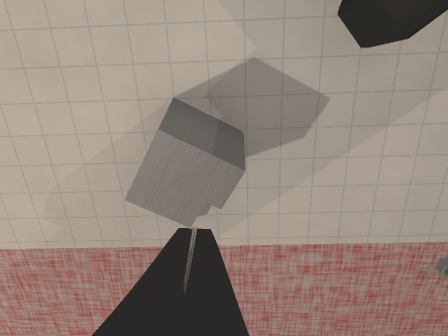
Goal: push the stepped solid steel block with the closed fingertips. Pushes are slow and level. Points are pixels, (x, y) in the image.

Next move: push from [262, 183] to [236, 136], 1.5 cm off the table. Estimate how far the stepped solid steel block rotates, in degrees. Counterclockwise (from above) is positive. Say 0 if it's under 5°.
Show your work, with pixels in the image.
In the image, it goes mostly up.
The center of mass is at [188, 160]. Projected to the push's height, it's at [190, 155].
The push's line passes right of the center of mass.
Pushing up, right of the center of mass, turns it counterclockwise.
Answer: 27
